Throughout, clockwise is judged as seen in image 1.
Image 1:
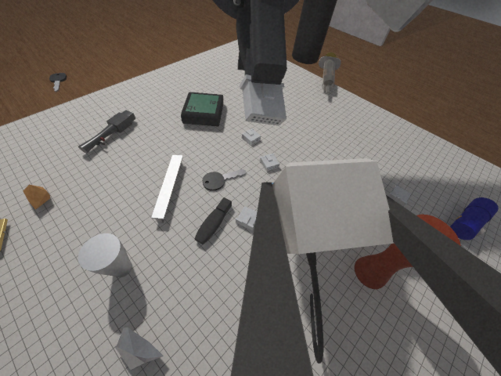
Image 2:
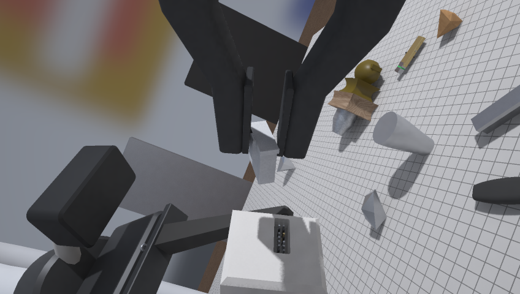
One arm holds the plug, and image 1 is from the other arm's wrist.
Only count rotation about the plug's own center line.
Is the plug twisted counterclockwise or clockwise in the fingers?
clockwise
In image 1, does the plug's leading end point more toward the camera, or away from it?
toward
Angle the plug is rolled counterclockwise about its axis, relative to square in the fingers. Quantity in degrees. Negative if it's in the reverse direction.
-17
